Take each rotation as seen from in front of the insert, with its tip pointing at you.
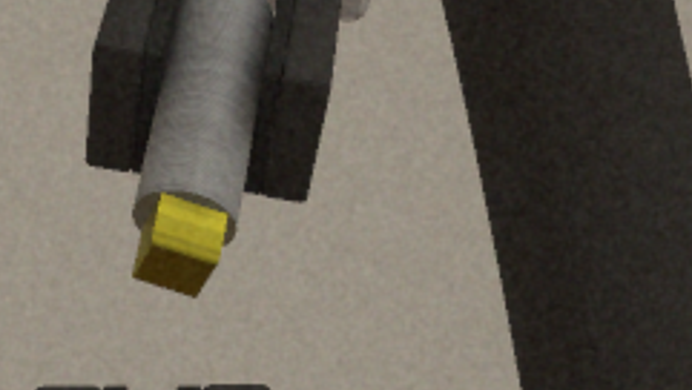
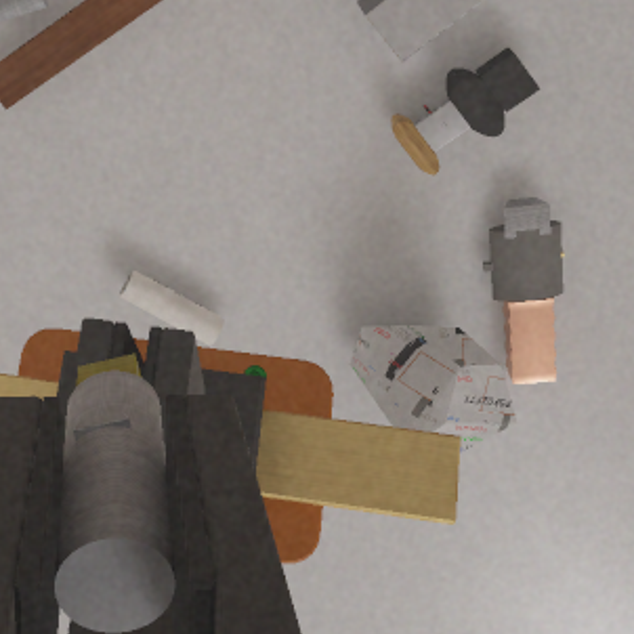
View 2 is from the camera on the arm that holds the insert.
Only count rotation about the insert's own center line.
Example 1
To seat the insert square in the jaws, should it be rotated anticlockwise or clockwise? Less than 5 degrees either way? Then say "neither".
Anticlockwise
